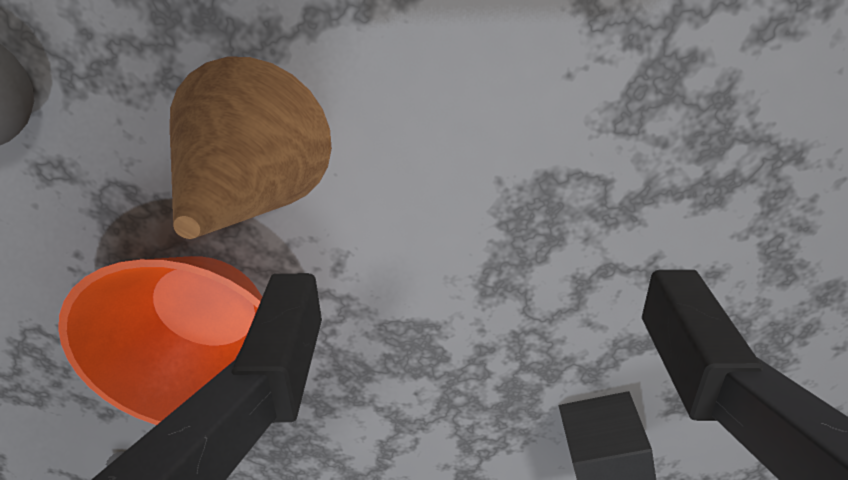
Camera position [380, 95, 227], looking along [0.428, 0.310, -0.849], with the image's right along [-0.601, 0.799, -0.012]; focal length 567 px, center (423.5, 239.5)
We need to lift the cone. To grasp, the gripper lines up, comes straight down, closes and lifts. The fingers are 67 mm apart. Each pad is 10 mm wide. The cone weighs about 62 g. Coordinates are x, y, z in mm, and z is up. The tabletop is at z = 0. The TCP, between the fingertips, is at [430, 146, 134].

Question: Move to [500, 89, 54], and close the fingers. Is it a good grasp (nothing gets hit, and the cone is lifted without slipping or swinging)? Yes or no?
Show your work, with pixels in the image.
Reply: Open fingertips: [114, 202] and [305, 200]
Their height above the table: 54 mm
Way in: clear.
The fingers overlap it by 21 mm from their tips.
Width at the pads: 24 mm
Once gripped, the pads press on it about 20° from head-on.
Weight: about 62 g
Center of mass: [236, 158], 2 mm horizontally from the middle of where it's gripped
The pads can hold that.
Answer: Yes
